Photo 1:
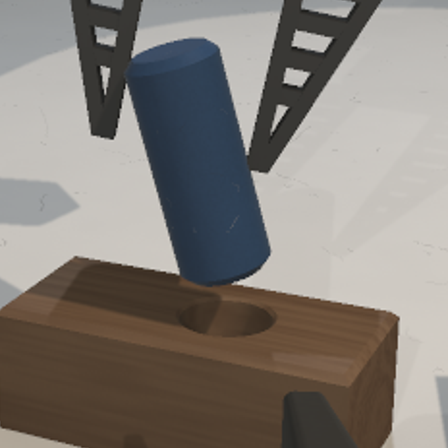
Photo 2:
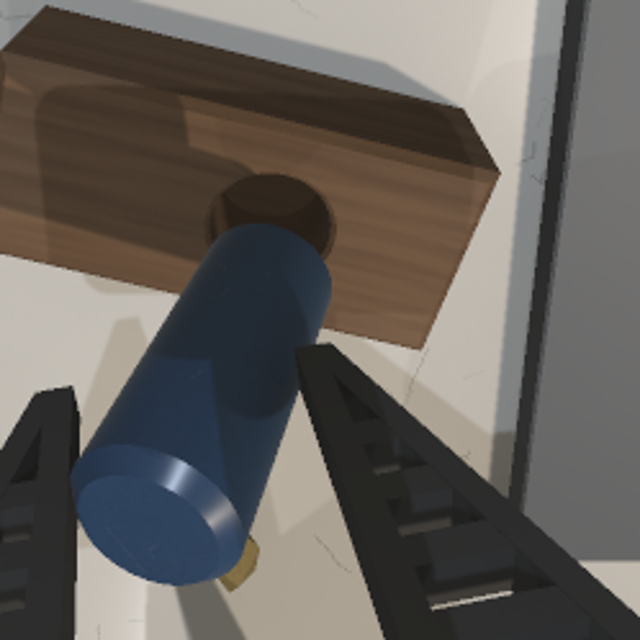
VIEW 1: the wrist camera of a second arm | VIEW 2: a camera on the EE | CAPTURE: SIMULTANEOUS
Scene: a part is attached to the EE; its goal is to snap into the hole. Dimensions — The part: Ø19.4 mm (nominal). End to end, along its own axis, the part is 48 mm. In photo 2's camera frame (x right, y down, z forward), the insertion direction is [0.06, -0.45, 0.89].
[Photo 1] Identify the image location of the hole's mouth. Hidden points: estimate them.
x=226, y=315
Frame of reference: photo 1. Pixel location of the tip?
x=227, y=270
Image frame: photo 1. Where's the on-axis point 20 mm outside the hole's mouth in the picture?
x=228, y=226
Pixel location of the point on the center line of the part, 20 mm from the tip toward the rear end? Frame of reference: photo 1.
x=203, y=180
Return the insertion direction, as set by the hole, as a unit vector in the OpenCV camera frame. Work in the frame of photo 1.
[0.01, 0.94, 0.33]
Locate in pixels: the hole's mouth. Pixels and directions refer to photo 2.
x=269, y=230
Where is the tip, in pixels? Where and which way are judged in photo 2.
x=270, y=273
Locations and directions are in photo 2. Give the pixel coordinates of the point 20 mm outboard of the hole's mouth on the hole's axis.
x=269, y=302
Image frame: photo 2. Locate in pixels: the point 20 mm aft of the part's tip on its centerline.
x=230, y=357
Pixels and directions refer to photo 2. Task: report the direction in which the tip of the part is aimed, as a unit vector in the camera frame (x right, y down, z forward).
[0.31, -0.46, 0.83]
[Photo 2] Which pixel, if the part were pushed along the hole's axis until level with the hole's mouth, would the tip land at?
x=270, y=236
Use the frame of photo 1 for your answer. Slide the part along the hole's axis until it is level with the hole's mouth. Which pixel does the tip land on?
x=226, y=318
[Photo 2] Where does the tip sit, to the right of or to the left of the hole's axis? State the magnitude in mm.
0.2 mm right
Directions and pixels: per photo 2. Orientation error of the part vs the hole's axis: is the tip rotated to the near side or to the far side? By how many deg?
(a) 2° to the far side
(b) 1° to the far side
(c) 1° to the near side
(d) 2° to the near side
d
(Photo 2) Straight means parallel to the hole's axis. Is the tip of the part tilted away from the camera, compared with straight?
No
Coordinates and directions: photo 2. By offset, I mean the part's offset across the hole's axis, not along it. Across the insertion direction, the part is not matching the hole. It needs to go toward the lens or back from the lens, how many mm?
Toward the lens, 1.2 mm.
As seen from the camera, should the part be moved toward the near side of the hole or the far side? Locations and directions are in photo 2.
near
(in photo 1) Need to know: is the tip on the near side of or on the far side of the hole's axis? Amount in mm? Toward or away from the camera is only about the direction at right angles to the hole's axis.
1.2 mm to the near side
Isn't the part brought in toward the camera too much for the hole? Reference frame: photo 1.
Yes
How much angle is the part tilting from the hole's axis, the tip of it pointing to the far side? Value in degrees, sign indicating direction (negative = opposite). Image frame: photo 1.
0
